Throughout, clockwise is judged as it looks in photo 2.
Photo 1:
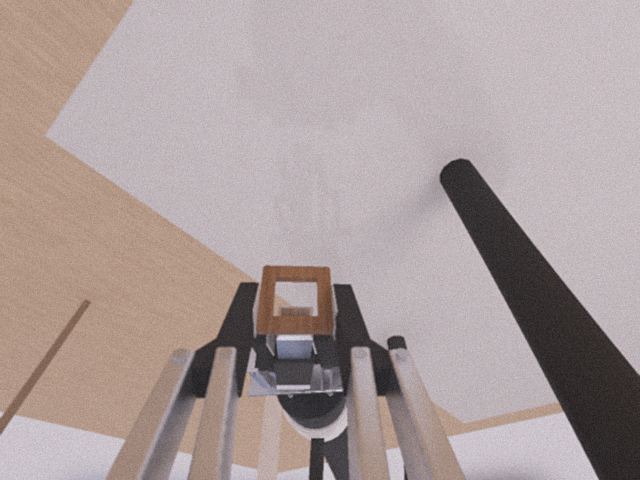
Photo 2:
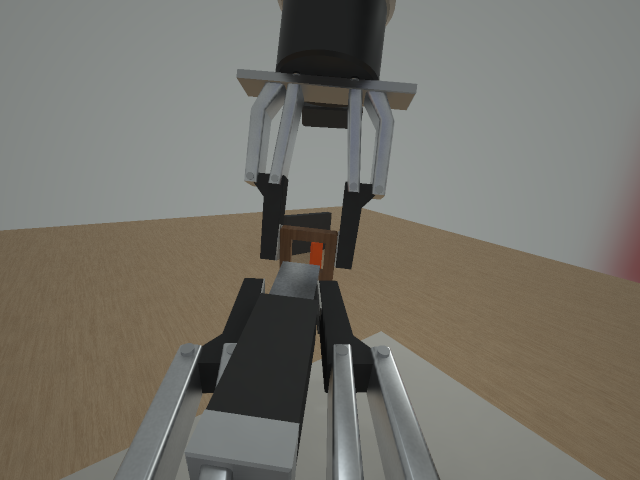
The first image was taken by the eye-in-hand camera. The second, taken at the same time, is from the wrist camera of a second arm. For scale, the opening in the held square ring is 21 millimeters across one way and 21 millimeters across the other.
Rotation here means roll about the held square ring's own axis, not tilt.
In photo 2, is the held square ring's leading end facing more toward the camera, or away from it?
Toward
